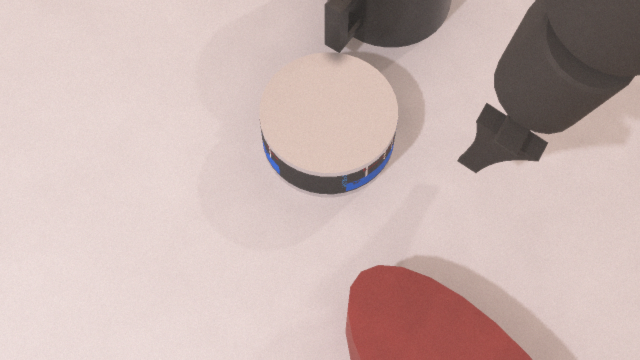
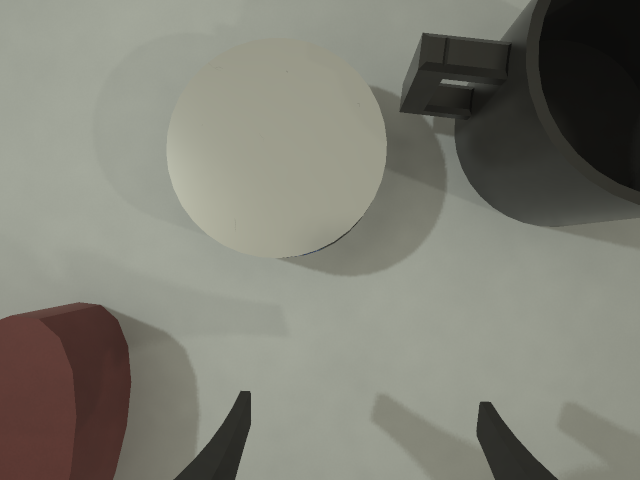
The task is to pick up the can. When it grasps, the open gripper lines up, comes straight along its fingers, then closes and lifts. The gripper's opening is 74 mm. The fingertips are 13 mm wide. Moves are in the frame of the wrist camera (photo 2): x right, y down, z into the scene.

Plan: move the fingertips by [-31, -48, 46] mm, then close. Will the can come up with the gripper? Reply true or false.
false
